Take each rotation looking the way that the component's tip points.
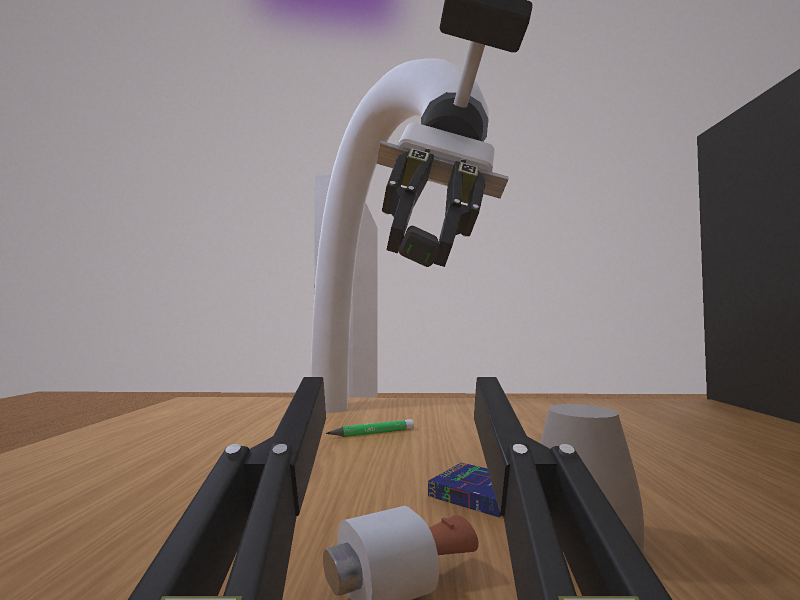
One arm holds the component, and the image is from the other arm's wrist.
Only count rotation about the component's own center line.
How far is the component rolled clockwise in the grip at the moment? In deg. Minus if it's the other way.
-9
